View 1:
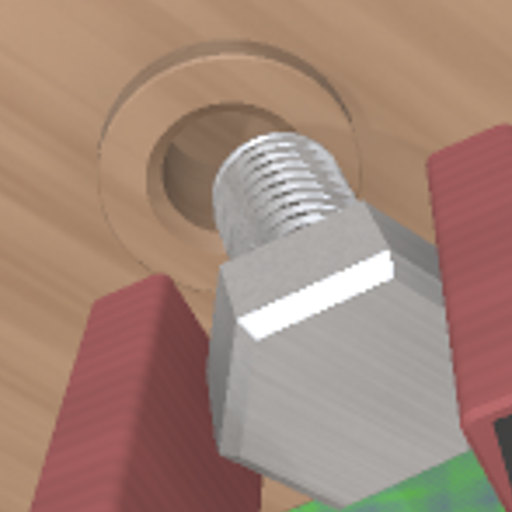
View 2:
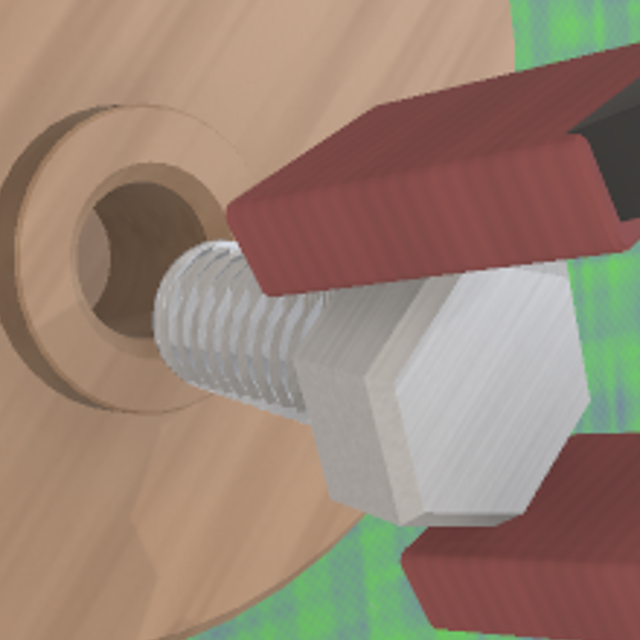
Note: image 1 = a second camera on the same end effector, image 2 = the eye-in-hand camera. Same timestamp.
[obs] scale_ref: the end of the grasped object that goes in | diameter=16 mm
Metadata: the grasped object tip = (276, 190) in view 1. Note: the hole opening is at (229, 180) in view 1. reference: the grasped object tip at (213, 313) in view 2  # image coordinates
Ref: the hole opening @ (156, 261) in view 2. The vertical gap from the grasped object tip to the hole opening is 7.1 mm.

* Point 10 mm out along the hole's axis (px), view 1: (233, 218)
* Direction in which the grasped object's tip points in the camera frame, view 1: [-0.24, -0.47, 0.85]
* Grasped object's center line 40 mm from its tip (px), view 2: (482, 388)
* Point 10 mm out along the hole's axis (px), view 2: (212, 264)
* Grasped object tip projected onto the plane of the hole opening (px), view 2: (173, 309)
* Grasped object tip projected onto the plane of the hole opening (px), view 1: (272, 164)
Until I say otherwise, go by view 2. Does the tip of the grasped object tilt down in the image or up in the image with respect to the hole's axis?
Up
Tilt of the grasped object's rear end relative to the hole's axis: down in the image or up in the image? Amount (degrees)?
Down, 7 degrees
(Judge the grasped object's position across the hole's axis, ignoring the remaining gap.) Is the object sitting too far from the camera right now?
Yes
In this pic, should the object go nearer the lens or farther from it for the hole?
Nearer
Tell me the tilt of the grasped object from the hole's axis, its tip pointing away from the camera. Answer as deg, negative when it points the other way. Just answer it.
0
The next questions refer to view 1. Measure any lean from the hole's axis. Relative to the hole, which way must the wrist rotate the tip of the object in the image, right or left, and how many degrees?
Right, 7 degrees
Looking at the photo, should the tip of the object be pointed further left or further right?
It should be pointed further right.
